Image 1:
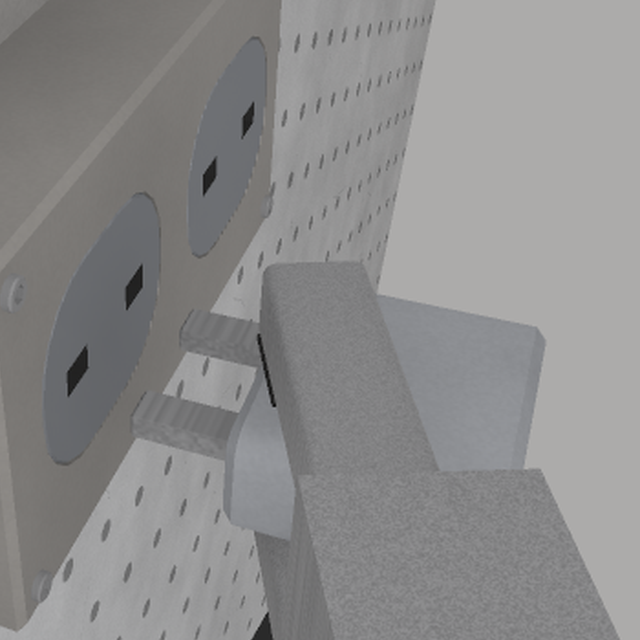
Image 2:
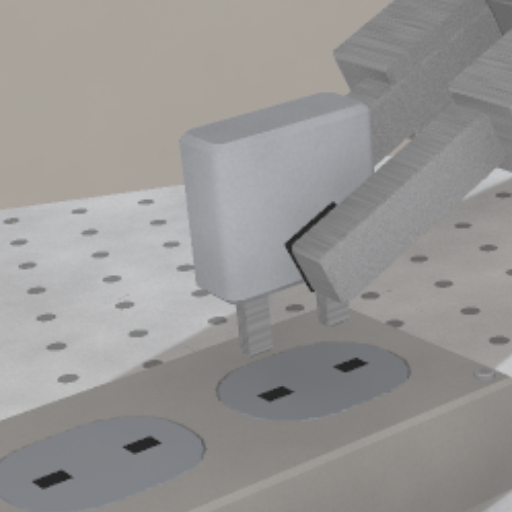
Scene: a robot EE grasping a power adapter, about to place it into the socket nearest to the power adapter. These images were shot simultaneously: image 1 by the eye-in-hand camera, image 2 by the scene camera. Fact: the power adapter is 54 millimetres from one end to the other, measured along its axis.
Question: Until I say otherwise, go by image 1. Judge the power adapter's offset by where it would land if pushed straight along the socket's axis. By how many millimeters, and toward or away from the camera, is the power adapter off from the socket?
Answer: 3.9 mm away from the camera.

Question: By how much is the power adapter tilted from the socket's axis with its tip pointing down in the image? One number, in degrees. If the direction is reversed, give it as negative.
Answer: 1

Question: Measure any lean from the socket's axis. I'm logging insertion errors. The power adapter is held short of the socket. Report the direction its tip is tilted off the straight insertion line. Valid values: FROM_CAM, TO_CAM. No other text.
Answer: TO_CAM

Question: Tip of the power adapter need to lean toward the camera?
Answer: No

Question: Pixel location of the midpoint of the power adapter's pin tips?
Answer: (161, 368)

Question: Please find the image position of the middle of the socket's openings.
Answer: (107, 327)

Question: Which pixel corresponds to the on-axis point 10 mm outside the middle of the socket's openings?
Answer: (167, 342)

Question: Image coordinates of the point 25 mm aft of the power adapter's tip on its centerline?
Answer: (320, 407)

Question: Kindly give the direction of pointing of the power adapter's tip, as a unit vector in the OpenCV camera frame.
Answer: [-0.92, -0.20, 0.35]

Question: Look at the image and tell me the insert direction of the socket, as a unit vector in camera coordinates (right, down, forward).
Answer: [-0.90, -0.22, 0.37]

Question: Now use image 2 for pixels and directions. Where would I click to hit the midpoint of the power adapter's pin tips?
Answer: (296, 336)

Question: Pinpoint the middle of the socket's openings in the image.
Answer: (313, 379)

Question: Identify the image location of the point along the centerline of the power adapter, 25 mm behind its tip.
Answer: (286, 236)

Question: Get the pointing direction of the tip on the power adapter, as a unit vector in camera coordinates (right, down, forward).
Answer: [0.07, 0.94, 0.33]

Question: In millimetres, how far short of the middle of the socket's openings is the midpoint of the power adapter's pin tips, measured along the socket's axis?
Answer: 9.1 mm

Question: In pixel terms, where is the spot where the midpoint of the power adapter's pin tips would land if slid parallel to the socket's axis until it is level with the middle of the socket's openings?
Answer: (298, 372)

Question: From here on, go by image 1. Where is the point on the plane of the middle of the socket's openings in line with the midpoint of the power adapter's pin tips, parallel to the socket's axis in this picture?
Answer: (108, 354)

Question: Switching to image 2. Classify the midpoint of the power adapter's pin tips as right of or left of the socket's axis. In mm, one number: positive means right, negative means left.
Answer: -3.4

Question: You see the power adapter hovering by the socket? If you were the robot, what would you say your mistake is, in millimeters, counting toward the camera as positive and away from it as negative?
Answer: -4.5 mm
